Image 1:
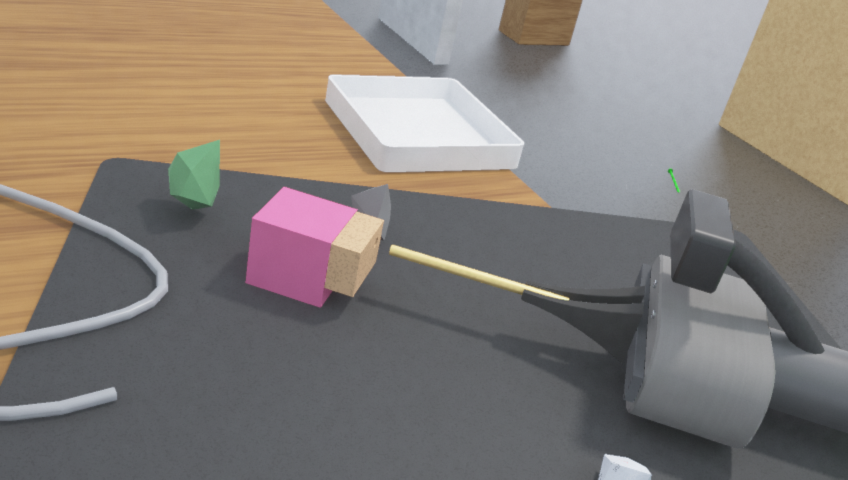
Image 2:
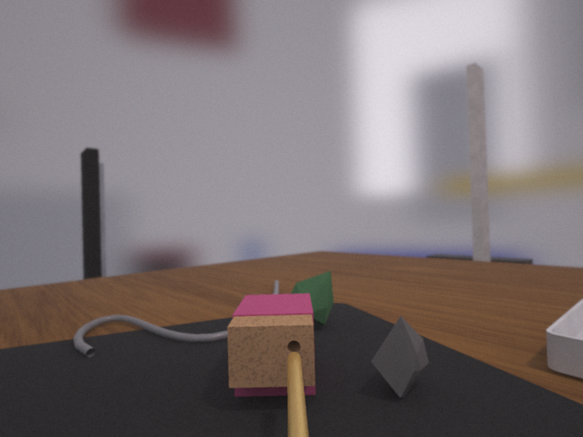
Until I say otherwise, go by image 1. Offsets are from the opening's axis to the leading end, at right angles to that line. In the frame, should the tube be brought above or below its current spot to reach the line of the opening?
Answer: Above

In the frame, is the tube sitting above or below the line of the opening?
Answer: Below

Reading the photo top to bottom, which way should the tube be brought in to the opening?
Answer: Toward the top

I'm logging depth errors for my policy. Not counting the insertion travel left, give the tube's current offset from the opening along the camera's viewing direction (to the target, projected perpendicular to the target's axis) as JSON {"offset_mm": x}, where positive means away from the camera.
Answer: {"offset_mm": 1.0}

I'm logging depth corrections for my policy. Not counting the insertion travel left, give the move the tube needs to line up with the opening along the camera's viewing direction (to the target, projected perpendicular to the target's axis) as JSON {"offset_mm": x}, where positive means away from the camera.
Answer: {"offset_mm": -1.0}
